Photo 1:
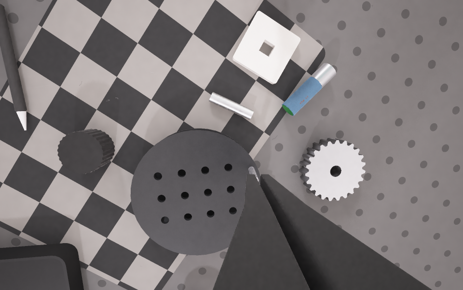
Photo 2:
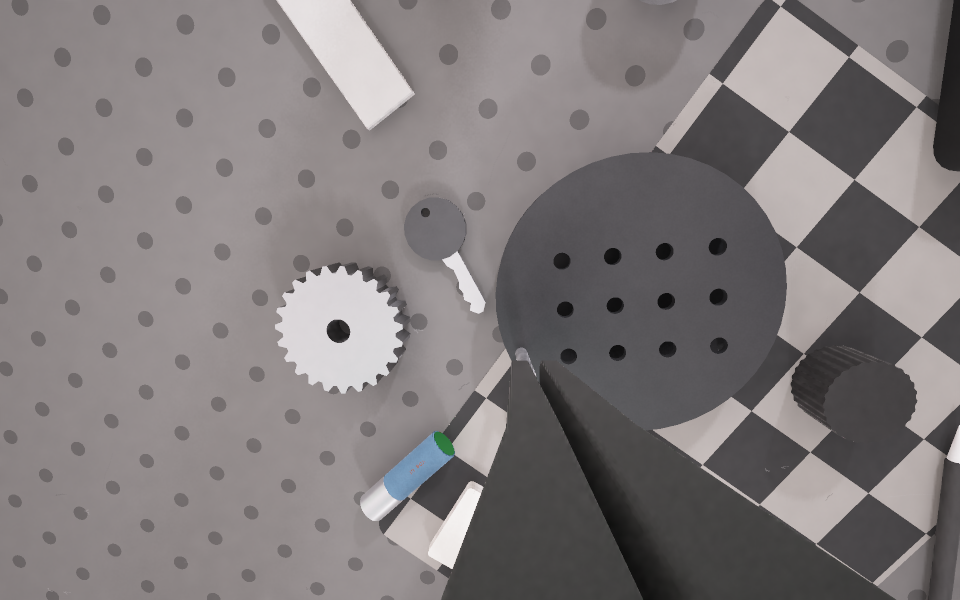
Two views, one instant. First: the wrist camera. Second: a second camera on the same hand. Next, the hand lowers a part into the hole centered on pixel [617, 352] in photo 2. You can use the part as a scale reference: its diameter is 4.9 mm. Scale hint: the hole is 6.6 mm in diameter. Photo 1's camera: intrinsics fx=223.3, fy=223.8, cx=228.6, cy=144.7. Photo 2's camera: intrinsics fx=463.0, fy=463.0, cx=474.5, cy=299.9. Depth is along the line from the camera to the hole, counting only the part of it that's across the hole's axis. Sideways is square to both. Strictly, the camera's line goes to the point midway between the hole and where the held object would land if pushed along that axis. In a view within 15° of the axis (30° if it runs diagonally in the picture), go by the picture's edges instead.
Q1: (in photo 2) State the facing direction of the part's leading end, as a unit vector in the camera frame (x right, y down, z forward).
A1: [0.00, -0.17, 0.98]
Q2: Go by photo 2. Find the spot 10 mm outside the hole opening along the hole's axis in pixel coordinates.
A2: [623, 360]
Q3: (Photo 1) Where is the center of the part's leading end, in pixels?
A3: [251, 169]
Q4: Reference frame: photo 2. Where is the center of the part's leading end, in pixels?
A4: [521, 353]
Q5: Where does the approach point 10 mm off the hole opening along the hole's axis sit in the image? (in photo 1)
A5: [204, 173]
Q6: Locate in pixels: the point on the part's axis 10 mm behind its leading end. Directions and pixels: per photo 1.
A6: [252, 172]
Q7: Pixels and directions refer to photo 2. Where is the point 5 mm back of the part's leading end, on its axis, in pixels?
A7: [522, 356]
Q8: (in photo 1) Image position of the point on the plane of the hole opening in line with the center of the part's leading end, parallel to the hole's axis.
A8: [250, 168]
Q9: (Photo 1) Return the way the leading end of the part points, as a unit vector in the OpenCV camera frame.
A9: [0.00, -0.17, 0.98]
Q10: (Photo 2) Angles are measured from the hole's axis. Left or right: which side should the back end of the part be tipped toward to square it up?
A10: Left
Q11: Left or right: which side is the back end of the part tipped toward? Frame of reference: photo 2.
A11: Right
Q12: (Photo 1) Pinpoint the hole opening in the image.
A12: [205, 170]
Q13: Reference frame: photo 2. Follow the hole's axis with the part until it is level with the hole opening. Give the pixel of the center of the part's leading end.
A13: [521, 351]
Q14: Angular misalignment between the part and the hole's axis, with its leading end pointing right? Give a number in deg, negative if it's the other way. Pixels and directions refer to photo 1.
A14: 5
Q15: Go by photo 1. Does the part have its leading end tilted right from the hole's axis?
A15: yes
